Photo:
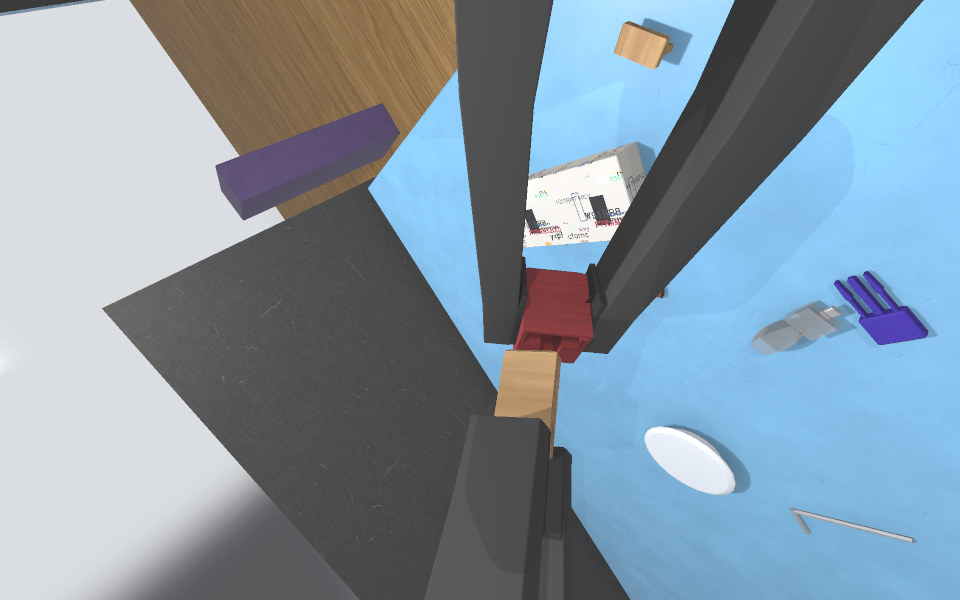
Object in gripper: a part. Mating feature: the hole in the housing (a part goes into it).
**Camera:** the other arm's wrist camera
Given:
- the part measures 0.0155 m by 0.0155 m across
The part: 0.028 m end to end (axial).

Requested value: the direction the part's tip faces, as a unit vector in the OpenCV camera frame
[0.18, -0.88, 0.43]

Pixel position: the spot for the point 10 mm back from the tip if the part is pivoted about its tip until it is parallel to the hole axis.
[538, 390]

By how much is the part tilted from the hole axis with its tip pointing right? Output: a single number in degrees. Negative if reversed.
7

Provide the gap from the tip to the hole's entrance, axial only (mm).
3.8

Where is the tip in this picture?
[537, 358]

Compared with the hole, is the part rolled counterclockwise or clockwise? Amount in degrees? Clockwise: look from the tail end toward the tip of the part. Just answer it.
27° counterclockwise

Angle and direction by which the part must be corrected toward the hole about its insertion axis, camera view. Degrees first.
27° clockwise

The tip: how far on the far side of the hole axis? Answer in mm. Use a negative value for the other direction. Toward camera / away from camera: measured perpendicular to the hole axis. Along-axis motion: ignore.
-1.1

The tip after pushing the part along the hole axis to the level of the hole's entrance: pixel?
[537, 346]

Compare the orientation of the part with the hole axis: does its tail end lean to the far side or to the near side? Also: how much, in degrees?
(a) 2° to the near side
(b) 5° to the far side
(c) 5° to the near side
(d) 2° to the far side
b

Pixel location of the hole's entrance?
[550, 348]
